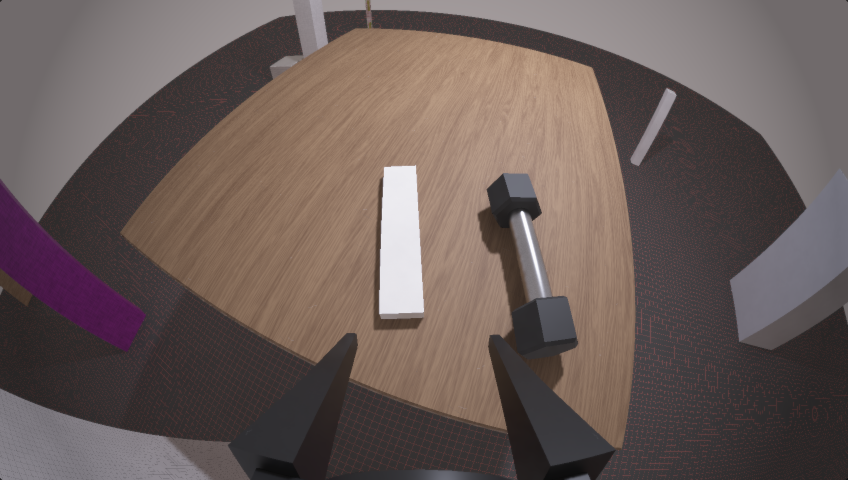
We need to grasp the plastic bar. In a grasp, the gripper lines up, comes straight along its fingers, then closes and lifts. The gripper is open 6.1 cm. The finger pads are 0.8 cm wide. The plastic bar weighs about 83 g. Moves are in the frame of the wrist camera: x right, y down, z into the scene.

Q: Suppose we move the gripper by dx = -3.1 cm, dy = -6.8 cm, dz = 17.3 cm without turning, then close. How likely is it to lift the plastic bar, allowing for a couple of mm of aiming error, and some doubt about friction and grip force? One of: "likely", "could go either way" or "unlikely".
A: likely

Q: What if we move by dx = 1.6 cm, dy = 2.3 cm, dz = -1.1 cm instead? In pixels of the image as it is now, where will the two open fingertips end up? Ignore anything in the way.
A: (389, 395) and (523, 391)

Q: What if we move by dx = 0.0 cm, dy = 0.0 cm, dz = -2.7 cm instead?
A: (342, 360) and (502, 362)

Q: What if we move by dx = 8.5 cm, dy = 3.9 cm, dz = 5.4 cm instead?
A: (503, 366) and (582, 358)

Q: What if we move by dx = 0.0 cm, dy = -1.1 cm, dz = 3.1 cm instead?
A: (368, 302) and (477, 303)

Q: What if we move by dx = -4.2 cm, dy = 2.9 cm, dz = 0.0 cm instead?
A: (283, 384) and (400, 395)

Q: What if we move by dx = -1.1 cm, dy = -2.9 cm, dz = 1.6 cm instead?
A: (341, 273) and (463, 275)

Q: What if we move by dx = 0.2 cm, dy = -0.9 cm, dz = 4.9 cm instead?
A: (376, 299) and (476, 300)
